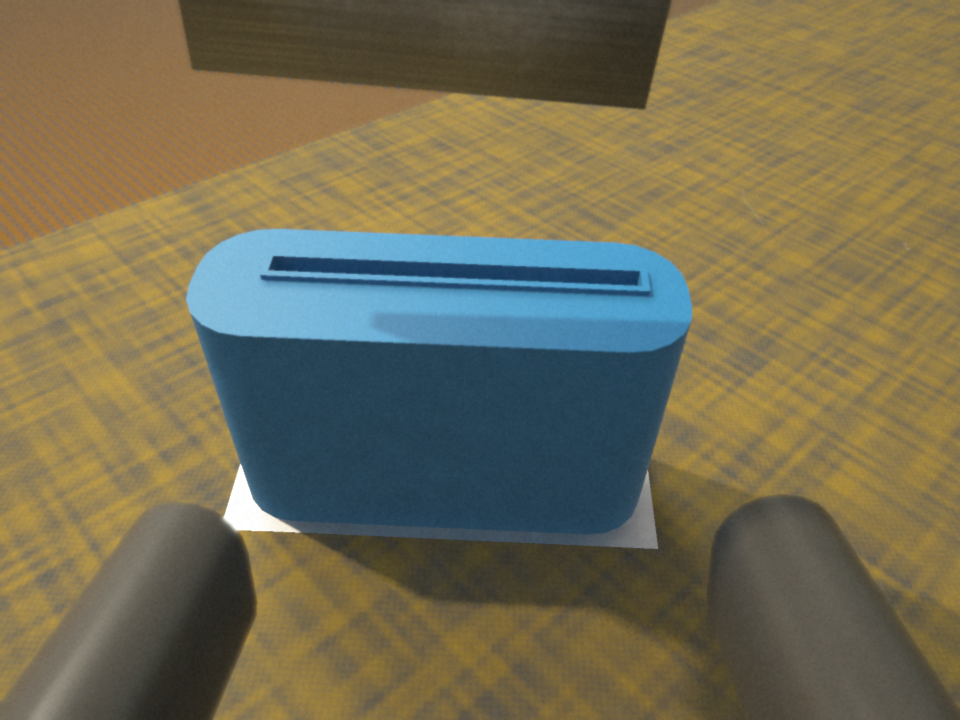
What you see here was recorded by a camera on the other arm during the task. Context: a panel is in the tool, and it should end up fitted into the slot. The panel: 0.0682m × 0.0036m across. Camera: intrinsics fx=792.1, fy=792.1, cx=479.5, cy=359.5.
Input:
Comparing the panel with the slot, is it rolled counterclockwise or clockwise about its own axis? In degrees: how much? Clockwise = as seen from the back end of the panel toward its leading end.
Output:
0°
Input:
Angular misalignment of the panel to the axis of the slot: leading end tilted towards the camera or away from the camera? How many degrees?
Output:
0°
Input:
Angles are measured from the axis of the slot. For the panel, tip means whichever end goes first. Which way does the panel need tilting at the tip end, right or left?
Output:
Right
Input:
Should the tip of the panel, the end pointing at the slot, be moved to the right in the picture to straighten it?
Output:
Yes
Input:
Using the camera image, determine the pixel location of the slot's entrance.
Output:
[455, 270]
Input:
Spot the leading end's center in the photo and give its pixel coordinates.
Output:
[421, 85]
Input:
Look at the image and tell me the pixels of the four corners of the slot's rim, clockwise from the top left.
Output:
[273, 255], [640, 270], [642, 286], [267, 270]
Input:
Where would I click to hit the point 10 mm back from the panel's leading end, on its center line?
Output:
[422, 19]
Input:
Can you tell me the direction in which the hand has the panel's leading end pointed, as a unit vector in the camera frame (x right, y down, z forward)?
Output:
[-0.07, 0.69, 0.72]
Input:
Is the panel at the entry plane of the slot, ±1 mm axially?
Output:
no
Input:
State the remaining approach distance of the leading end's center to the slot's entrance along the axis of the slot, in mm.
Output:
36 mm
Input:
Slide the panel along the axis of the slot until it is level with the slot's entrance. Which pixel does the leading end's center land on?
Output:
[427, 270]
